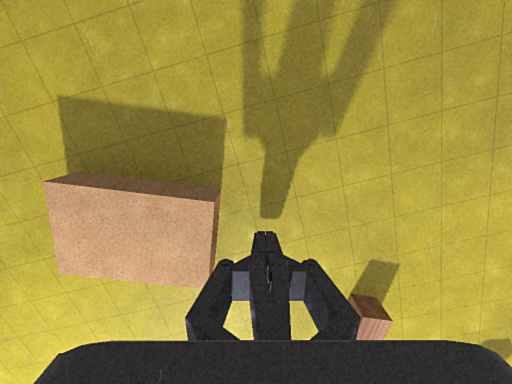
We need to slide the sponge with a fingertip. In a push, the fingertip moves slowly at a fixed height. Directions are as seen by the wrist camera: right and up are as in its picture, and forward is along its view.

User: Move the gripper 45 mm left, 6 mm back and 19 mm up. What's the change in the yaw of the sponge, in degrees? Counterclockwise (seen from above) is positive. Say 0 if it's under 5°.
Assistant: 11

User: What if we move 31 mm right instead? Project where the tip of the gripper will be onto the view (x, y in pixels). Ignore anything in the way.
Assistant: (312, 244)

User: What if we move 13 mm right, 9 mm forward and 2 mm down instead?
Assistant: (282, 244)

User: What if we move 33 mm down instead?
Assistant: (264, 294)

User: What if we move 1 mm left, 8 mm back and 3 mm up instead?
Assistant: (263, 243)

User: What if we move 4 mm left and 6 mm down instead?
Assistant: (259, 254)

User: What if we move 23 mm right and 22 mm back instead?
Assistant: (307, 254)
